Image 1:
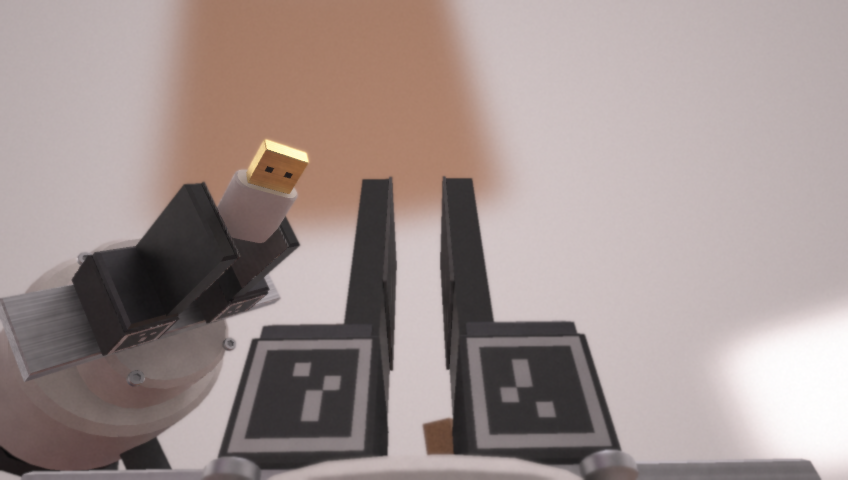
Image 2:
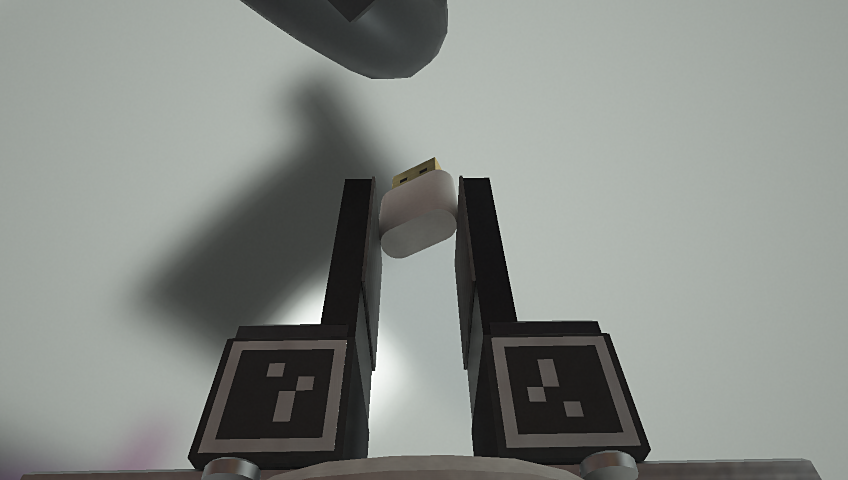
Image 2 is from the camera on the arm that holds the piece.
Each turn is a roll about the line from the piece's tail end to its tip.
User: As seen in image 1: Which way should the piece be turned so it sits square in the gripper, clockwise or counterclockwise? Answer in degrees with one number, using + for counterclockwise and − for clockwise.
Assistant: +27
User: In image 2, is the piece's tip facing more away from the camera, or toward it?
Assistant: away
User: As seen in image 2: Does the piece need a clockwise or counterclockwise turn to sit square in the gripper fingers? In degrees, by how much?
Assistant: 27° clockwise
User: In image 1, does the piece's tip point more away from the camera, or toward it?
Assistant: toward
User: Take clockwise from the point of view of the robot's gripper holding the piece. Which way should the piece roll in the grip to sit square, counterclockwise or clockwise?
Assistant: clockwise
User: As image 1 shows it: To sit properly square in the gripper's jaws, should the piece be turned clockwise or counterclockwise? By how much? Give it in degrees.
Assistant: 27° counterclockwise
